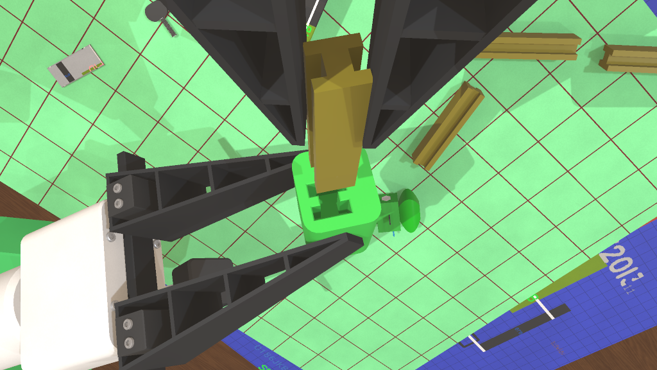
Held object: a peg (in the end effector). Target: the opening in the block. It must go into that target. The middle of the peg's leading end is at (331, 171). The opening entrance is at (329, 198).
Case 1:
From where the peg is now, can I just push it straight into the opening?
Yes. It's lined up and straight, so slide it straight in.
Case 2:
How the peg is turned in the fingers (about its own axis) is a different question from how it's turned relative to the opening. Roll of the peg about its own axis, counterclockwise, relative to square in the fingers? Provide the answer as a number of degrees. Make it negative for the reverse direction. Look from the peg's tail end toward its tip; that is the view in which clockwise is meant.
15
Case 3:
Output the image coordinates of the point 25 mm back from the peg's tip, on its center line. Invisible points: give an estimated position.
(333, 140)
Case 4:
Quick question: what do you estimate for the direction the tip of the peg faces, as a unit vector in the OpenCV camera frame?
[-0.02, 0.35, 0.94]
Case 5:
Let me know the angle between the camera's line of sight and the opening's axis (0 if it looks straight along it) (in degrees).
19°
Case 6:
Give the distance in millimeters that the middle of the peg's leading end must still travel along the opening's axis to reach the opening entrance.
27 mm
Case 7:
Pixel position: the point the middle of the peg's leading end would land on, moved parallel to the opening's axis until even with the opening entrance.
(330, 197)
